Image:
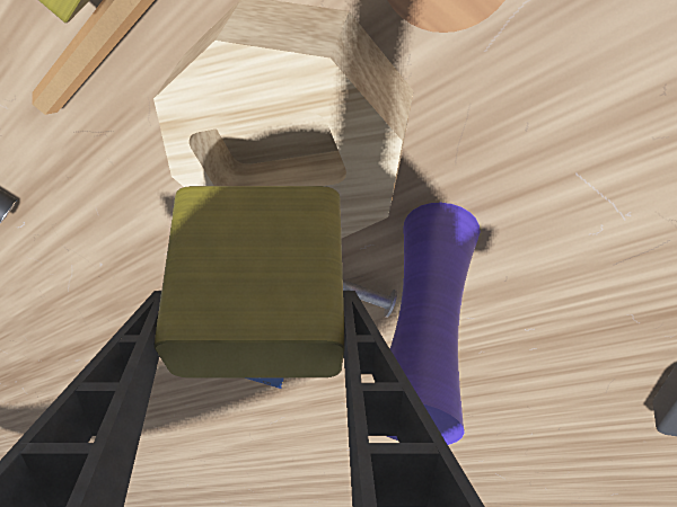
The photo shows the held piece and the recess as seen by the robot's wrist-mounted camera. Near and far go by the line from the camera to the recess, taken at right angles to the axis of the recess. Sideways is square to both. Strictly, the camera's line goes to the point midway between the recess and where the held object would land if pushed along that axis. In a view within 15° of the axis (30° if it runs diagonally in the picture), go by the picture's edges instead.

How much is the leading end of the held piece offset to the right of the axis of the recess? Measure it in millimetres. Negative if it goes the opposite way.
4.4
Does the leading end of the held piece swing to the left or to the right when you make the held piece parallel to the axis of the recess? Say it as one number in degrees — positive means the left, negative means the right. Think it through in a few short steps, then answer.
Leading end at (260, 212)
30 mm back along its center line: (255, 307)
If it were straight, that would be at (225, 295)
The difference has a component of 32.2 px to the right
At about 3.95 px/mm, that's 32.2 / 3.95 = 8.2 mm
Its tail end leans asin(8.2 / 30) = 16° that way, so its leading end points to the left
Answer: -16
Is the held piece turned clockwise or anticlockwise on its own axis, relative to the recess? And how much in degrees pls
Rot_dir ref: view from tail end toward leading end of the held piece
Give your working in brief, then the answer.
Across its leading end, its midline runs from (183, 212) to (337, 212)
Matched to the recess, that would run from (194, 228) to (332, 194)
So it's rolled about 22° clockwise
Answer: Clockwise, 22 deg
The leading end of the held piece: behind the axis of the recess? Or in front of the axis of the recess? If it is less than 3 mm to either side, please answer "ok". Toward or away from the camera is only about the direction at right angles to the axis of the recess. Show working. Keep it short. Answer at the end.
Leading end at (260, 212), recess at (266, 158)
Gap along the axis ≈ 18.8 mm
Pushed straight in, it lands at (277, 169)
Its miss has a component of 4.8 px away from the viewer
Scale that way ≈ 2.42 px/mm
Offset = 4.8 / 2.42 = 2.0 mm
Answer: ok
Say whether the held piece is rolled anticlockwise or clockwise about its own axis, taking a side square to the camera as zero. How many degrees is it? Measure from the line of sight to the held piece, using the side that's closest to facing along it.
Anticlockwise, 6 deg
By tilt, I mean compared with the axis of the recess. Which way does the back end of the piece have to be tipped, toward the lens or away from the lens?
Toward the lens
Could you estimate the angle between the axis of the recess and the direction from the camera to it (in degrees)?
44 deg
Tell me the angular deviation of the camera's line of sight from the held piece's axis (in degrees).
54 deg
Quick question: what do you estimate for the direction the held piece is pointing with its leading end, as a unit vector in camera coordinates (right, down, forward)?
[0.00, -0.88, 0.48]
